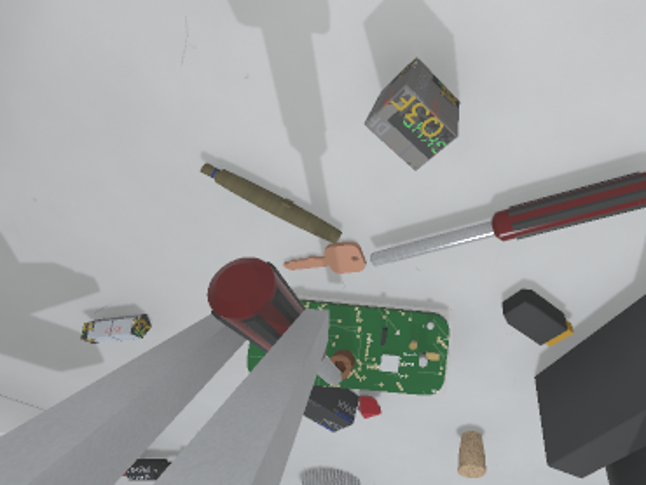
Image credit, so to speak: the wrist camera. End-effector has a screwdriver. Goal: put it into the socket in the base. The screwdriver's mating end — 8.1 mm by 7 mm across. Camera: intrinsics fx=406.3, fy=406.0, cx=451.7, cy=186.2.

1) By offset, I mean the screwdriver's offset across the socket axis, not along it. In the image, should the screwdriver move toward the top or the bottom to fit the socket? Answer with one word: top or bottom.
top
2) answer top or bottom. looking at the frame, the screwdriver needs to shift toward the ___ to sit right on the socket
top
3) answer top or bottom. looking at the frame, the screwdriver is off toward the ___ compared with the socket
bottom
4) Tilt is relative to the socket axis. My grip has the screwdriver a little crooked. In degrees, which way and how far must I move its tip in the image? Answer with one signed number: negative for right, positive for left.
-3°
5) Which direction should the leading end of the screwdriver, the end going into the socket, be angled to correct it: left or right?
right
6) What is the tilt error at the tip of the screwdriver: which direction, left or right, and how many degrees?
Left, 3°
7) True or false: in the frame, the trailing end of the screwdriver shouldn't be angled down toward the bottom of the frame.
False
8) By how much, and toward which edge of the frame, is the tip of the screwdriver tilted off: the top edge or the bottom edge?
27° toward the bottom edge
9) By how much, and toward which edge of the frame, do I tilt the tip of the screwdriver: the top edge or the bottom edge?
27° toward the top edge
